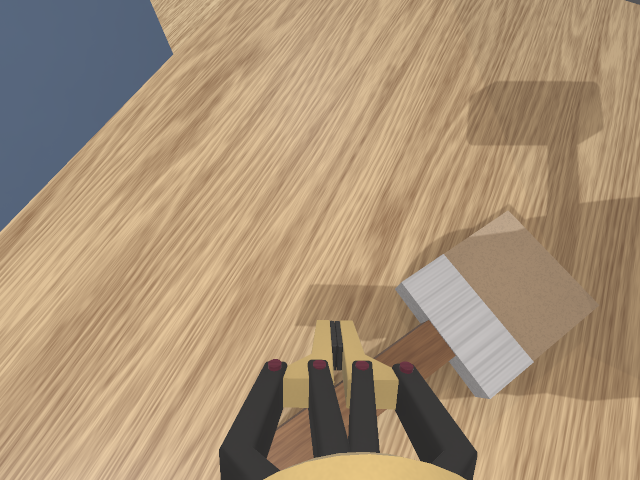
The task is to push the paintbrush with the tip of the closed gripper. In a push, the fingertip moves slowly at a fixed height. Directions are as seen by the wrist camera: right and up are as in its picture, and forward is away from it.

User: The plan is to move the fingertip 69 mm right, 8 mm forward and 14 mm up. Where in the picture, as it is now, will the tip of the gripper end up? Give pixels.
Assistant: (477, 296)

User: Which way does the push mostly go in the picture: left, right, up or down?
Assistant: right

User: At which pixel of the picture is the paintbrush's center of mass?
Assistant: (452, 327)

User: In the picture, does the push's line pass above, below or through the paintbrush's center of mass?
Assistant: Above it

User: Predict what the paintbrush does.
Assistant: It slides, and turns clockwise by about 15° (seen from above).
